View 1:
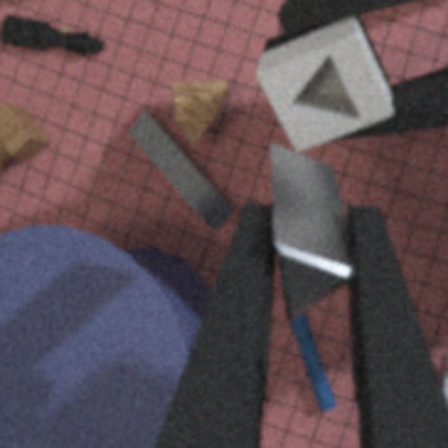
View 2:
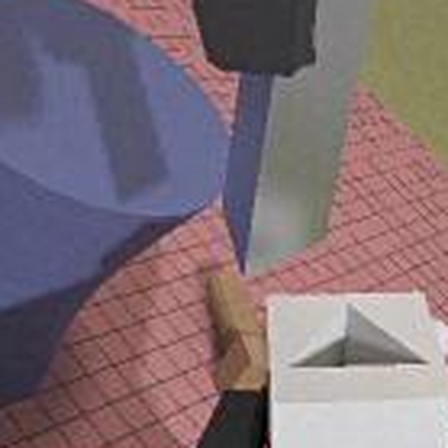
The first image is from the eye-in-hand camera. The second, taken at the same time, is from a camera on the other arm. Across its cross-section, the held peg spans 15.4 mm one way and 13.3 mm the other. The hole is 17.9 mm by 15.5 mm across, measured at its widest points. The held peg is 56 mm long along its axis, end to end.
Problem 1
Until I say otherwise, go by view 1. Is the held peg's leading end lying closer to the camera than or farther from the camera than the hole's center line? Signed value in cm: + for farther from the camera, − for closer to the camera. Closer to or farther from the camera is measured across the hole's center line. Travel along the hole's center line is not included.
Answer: 1.65
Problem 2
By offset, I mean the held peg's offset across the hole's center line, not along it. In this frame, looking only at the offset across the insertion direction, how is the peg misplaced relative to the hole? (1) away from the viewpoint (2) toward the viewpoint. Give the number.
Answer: 1
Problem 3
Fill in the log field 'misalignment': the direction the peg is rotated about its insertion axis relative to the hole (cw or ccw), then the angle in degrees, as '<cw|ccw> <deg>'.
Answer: ccw 42.0
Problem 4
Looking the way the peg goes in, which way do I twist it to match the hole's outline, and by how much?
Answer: Clockwise, 42.0°
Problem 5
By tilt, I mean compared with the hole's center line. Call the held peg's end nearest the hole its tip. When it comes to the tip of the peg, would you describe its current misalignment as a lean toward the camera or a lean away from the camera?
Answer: Away
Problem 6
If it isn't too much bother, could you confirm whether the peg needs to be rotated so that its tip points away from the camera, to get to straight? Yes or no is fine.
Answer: No
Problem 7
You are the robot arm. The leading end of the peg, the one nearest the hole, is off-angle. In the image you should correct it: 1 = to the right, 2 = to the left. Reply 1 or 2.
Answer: 1
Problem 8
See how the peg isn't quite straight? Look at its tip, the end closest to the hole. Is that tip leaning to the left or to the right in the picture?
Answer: Left
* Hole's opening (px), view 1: (325, 95)
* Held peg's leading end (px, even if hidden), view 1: (294, 170)
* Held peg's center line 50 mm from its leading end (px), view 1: (306, 265)
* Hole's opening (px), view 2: (354, 343)
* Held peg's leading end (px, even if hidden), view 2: (262, 247)
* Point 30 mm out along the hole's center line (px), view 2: (364, 129)
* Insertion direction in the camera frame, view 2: [-0.04, 0.95, 0.31]
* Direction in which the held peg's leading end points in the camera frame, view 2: [-0.18, 0.87, 0.45]
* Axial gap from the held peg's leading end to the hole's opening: 0.74 cm
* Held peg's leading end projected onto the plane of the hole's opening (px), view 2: (262, 293)
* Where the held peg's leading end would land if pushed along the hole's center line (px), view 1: (296, 155)
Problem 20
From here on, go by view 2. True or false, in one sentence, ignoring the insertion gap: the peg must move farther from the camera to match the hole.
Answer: False, it must not move farther from the camera.
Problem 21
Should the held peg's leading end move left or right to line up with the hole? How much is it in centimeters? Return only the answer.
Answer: Right, 1.25 cm
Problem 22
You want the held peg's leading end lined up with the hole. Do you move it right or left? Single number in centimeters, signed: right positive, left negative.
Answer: 1.25
